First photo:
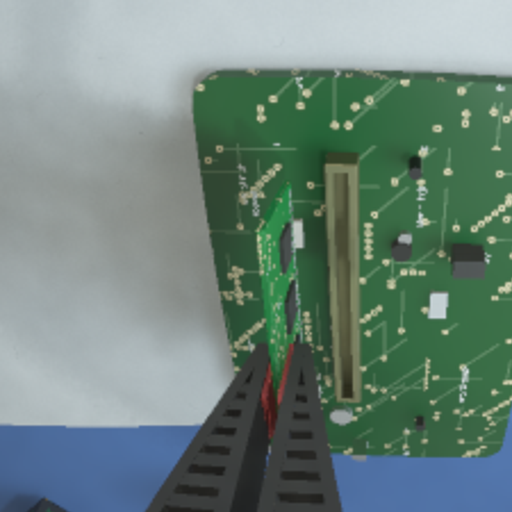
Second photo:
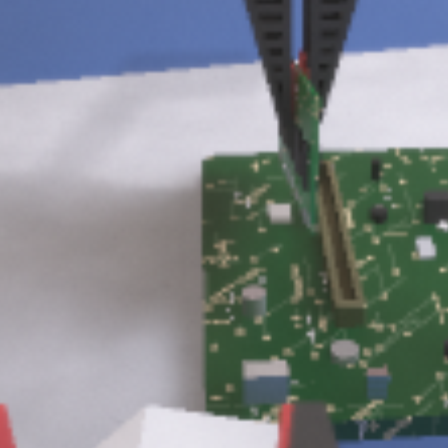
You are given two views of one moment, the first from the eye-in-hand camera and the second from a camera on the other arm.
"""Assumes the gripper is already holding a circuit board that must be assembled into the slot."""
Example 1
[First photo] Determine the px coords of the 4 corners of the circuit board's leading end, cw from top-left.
[284, 187], [290, 187], [312, 434], [306, 434]

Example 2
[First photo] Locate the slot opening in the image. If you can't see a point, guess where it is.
[343, 302]

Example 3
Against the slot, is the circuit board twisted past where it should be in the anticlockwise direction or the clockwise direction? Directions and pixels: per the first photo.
anticlockwise

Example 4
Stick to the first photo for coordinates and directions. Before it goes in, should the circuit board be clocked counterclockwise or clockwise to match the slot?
clockwise

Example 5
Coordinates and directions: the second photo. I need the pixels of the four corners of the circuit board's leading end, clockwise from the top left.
[279, 160], [284, 160], [315, 232], [308, 233]

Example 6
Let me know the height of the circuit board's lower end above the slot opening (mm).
10.3 mm

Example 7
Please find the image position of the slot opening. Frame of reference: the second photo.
[333, 224]

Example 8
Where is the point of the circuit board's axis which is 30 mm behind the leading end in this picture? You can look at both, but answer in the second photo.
[297, 86]

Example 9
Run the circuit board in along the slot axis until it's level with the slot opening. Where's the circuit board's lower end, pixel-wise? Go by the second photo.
[295, 224]

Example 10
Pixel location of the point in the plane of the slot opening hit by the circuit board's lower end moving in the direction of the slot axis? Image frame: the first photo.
[303, 298]

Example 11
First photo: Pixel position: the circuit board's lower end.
[298, 323]

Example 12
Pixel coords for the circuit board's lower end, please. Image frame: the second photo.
[295, 193]

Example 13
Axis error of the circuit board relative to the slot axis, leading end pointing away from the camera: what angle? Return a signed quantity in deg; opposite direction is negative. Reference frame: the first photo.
13

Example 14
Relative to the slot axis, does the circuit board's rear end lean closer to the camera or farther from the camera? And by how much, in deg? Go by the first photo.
closer, 13°

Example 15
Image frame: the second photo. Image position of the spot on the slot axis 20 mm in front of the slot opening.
[335, 161]

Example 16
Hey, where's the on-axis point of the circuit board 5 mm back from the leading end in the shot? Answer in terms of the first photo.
[295, 333]

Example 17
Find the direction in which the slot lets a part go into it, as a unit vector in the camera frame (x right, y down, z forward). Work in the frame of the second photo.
[-0.04, 0.87, 0.50]

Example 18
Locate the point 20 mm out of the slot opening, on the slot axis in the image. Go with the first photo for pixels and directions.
[337, 353]

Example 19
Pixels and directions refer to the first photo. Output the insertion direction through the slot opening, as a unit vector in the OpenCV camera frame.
[0.00, -0.55, 0.84]

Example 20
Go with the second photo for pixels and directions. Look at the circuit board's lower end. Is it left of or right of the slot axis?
left
